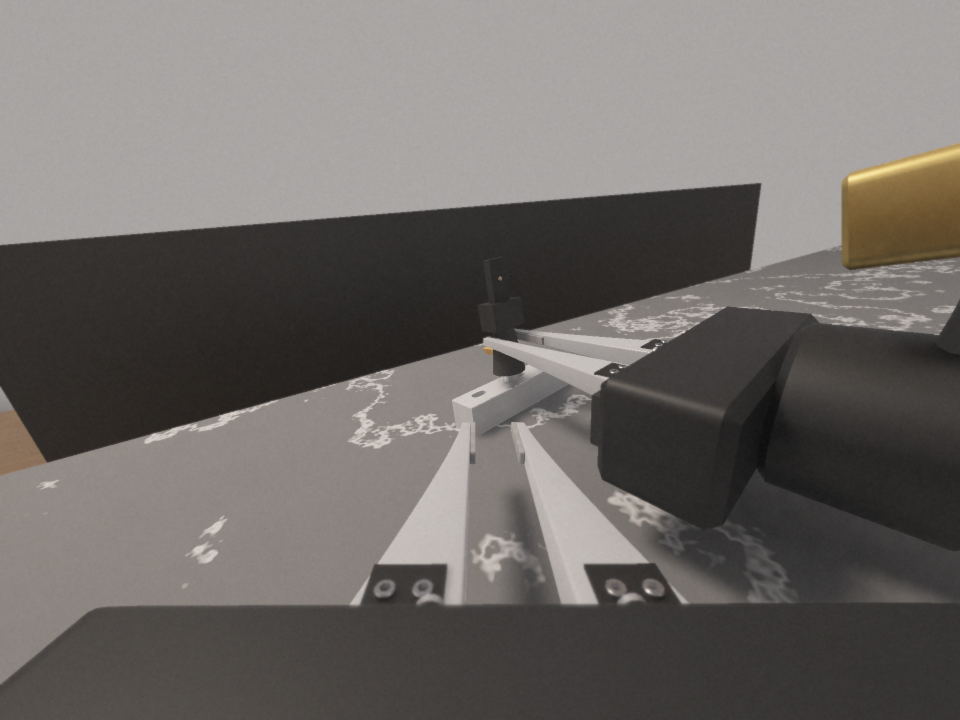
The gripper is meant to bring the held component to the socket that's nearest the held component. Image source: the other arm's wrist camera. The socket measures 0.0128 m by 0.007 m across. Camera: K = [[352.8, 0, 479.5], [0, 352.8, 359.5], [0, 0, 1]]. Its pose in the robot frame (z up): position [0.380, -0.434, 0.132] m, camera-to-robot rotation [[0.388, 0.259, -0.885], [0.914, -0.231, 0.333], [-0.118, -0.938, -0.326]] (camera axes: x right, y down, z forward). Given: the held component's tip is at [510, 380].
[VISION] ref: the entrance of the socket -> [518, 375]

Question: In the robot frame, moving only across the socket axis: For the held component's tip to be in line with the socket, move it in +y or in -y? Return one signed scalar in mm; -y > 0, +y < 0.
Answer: -11.1
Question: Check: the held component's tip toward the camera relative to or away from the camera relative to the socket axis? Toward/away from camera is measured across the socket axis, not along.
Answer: Toward
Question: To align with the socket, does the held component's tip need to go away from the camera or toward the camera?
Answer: Away
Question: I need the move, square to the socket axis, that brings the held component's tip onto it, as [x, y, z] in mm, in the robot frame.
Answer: [-8.4, 11.1, 0.0]
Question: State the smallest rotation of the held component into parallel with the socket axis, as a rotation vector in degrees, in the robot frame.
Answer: [-2, 2, 0]
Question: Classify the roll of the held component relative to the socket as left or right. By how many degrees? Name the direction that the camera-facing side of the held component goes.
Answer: Can't tell exactly from this view: probably between 22.0° left and 8.0° right. A closer look or another angle would help.
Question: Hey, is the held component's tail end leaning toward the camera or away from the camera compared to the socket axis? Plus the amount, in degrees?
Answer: 1.1° away
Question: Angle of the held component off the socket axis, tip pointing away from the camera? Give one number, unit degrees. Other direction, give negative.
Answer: -1.1
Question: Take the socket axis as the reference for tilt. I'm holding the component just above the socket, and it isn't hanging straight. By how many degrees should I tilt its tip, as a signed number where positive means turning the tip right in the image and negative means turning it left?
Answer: -2.2°
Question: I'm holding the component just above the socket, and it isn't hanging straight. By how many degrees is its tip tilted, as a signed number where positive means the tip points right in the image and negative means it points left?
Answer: 2.2°
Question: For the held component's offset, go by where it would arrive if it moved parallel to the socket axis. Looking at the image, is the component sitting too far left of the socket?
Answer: Yes
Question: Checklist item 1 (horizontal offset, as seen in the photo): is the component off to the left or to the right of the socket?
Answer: Left
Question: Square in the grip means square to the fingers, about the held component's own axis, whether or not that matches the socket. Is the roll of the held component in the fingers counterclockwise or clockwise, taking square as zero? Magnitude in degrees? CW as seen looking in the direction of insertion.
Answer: Hard to tell from this view: probably between 16.0° clockwise and 14.0° counterclockwise. I'd look again from closer, or from another side.
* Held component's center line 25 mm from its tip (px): [506, 349]
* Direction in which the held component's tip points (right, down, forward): [0.16, 0.94, 0.30]
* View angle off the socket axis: 67.9°
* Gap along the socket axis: 1.7 mm
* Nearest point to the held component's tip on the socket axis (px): [517, 373]
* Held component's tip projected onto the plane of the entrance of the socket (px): [510, 381]
